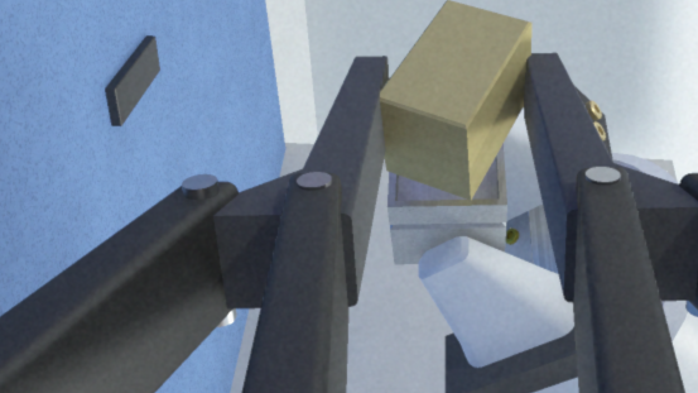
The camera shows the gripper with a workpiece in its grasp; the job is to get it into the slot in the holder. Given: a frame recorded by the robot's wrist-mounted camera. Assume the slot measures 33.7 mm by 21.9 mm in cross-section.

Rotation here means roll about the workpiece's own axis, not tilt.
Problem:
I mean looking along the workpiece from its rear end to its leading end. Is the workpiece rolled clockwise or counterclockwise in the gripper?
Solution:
clockwise
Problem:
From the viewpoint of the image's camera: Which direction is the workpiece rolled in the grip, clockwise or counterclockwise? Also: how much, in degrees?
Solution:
clockwise, 26°
